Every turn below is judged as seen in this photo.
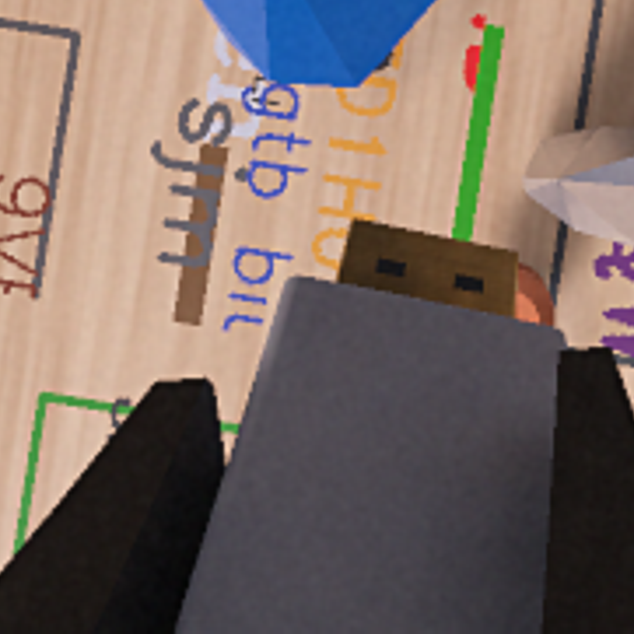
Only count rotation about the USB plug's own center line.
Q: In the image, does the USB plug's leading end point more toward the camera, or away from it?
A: Away

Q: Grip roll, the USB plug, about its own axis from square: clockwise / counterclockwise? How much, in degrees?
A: Clockwise, 19°
